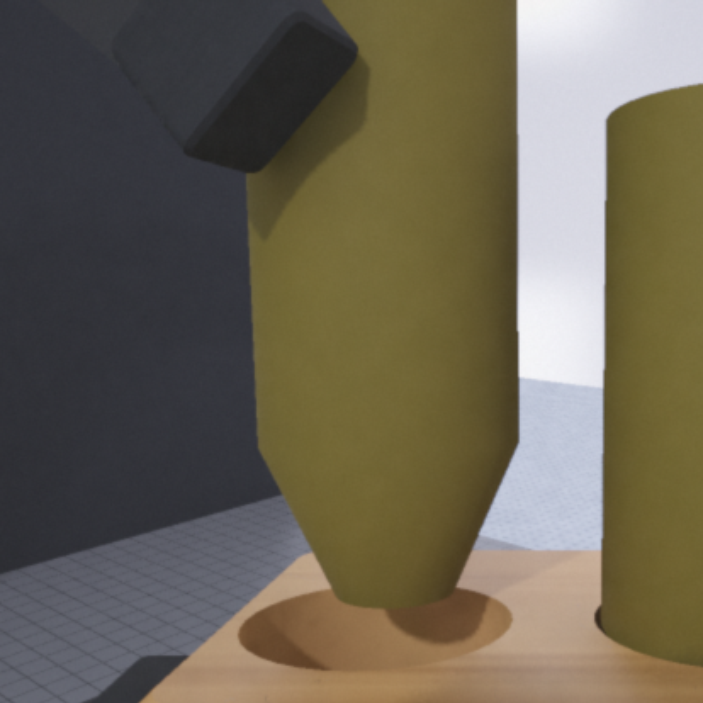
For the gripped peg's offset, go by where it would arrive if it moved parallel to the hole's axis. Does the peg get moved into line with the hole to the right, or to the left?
left
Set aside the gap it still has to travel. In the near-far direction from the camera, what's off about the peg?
It's too far from the camera.
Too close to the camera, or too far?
Too far.
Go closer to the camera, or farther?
Closer.
